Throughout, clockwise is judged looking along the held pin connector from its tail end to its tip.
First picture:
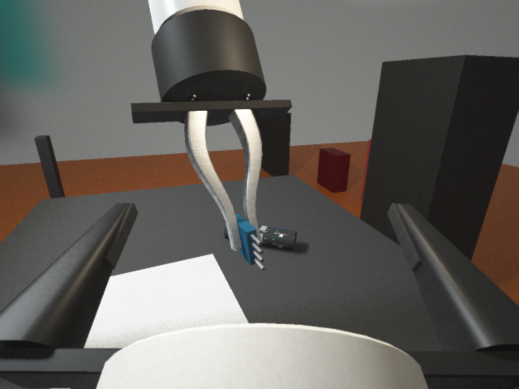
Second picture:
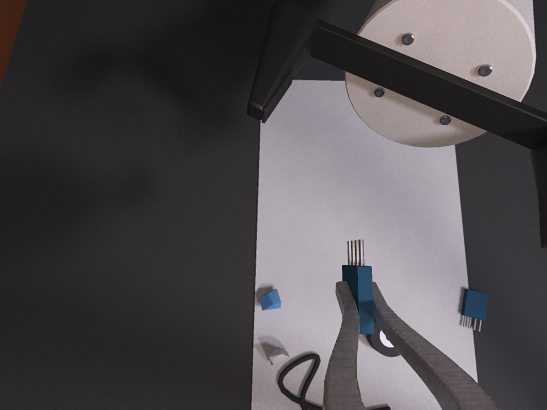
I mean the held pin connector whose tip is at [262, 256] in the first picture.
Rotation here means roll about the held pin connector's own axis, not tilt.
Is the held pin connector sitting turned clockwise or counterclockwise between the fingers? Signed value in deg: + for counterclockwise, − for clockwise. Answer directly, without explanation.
-5.4
